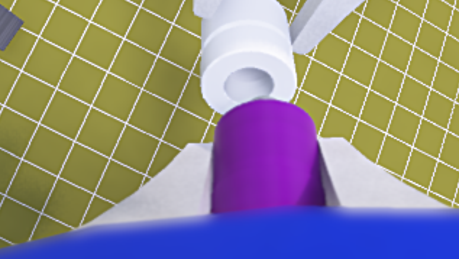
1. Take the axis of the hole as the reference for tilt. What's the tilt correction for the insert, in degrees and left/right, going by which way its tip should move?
2° left
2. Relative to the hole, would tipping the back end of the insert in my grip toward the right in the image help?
Yes
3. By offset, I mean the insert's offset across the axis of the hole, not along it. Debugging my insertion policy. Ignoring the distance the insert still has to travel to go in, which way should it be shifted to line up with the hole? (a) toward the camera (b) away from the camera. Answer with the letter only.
b
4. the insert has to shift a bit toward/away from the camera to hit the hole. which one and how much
away, 3.1 mm
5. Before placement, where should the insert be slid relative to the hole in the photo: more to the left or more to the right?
It should be slid more to the left.
